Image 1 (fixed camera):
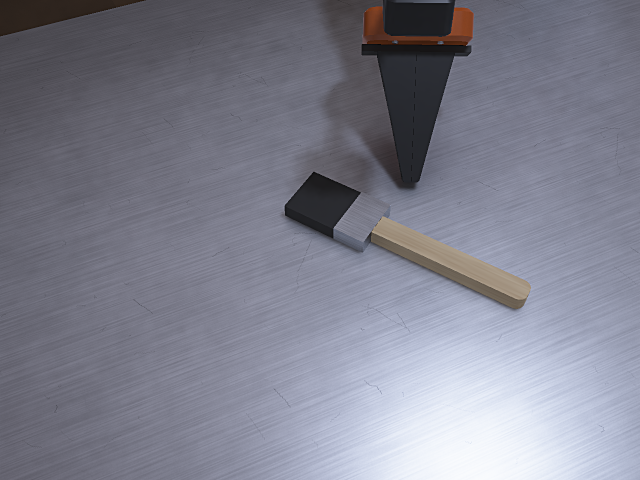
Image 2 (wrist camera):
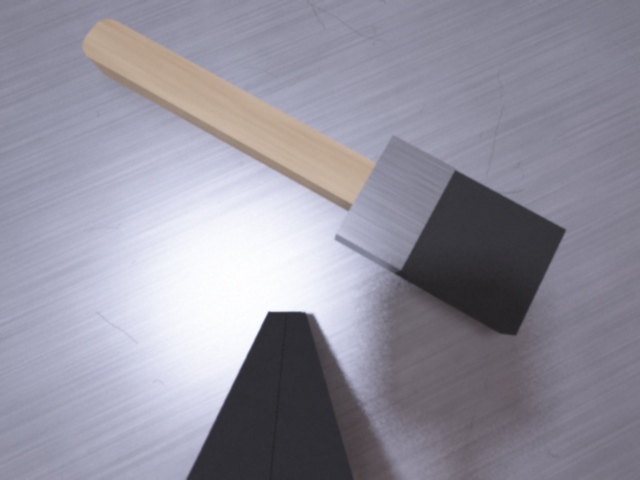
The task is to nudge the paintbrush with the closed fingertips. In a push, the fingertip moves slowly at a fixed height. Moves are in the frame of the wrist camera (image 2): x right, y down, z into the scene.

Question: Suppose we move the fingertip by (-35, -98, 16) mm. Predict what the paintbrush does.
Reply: It slides, and turns clockwise by about 15° (seen from above).

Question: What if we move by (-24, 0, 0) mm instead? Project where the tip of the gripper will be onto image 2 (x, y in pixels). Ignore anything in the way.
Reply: (220, 323)

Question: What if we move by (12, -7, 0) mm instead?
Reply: (320, 303)
